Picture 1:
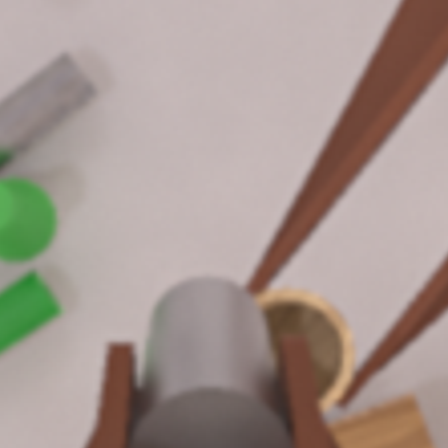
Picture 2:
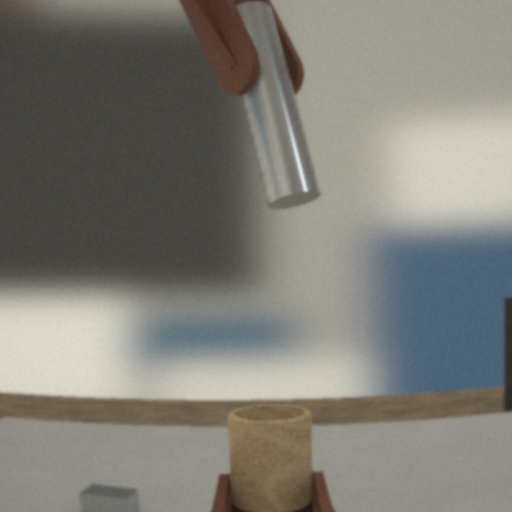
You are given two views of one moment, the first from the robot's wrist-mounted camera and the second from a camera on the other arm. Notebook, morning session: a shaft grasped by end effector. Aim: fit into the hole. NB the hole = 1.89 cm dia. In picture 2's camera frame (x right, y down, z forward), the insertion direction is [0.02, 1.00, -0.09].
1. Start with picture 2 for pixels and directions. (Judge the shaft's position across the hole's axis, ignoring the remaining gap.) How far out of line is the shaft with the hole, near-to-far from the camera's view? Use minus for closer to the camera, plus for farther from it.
+4 mm

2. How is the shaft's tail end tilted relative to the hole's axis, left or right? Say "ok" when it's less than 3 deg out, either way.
left

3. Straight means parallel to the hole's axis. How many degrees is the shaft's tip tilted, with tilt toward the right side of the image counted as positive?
11.6°

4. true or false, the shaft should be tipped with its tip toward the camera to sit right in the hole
false

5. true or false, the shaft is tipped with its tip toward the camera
true
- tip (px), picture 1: (207, 333)
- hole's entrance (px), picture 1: (285, 355)
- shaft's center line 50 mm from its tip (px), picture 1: (209, 435)
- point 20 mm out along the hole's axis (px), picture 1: (282, 354)
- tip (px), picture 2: (294, 200)
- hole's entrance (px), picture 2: (269, 412)
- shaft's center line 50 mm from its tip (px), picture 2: (255, 44)
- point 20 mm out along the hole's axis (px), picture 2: (267, 339)
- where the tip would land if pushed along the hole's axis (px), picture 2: (299, 409)
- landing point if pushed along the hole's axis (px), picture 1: (233, 340)
